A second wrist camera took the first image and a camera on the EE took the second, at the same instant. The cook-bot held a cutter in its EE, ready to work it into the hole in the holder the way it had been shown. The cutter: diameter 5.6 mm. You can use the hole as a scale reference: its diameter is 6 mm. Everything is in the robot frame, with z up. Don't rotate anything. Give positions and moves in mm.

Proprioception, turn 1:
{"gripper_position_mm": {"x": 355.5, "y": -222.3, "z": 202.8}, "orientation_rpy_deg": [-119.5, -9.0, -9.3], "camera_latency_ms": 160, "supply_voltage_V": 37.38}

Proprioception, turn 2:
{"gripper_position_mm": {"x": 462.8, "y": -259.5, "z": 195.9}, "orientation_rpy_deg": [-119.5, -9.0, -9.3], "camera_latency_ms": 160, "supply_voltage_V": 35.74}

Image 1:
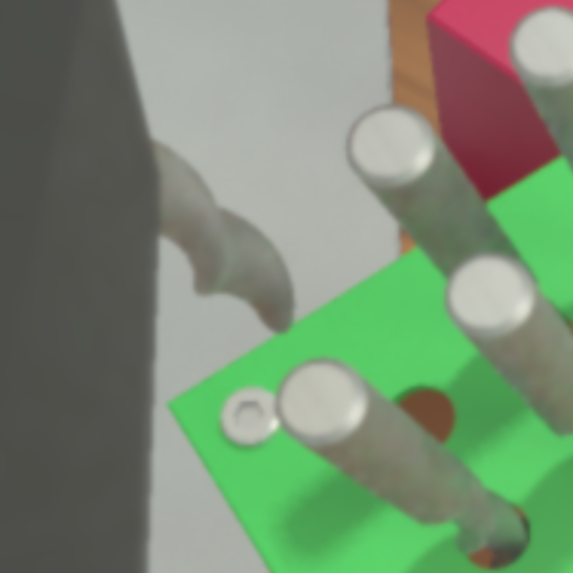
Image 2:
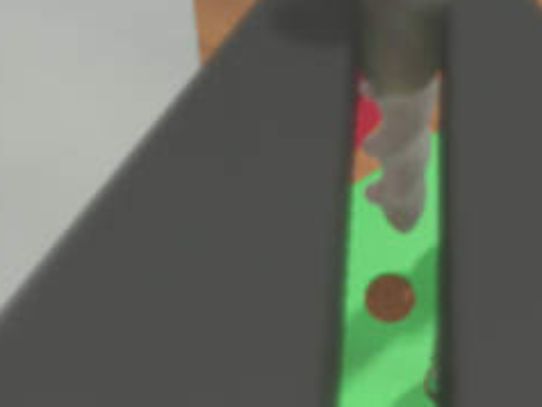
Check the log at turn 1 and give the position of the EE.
{"x": 355.5, "y": -222.3, "z": 202.8}
